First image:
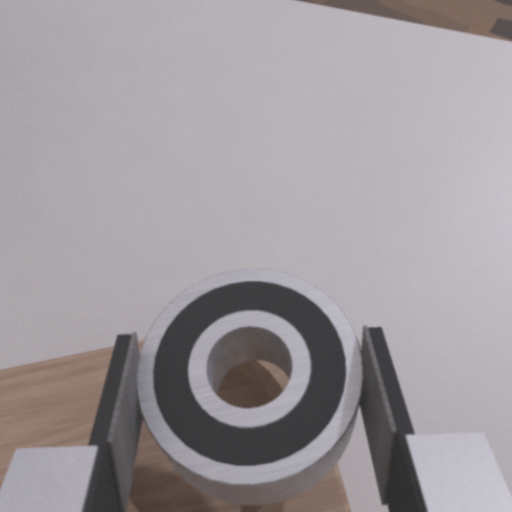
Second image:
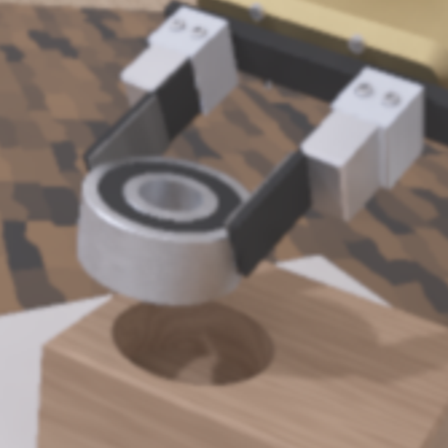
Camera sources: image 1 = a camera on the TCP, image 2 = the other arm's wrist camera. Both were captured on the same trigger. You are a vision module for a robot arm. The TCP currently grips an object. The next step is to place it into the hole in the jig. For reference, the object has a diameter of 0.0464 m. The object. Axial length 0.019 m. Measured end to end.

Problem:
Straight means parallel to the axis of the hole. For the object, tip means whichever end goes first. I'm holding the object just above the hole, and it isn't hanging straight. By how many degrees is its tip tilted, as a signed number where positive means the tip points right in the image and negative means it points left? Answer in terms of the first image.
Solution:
3.6°
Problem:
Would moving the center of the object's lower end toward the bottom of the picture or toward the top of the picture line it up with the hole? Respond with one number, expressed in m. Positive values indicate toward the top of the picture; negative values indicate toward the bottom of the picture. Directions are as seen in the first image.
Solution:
-0.0027
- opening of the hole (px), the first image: (202,432)
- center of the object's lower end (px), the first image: (255,396)
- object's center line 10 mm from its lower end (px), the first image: (252,381)
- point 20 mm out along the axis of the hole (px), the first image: (195,409)
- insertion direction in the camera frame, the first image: [-0.02, 0.53, 0.85]
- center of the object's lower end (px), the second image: (161,257)
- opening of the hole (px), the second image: (193,338)
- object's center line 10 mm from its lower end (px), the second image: (166,224)
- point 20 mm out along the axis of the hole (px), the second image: (203,275)
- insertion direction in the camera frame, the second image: [-0.12, 0.82, 0.55]
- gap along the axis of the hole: 0.0206 m
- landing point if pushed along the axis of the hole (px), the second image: (152,321)
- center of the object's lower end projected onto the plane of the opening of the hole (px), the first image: (255,421)
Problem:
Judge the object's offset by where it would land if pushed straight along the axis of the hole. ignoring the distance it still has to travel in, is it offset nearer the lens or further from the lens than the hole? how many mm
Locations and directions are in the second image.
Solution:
further from the lens, 6.3 mm
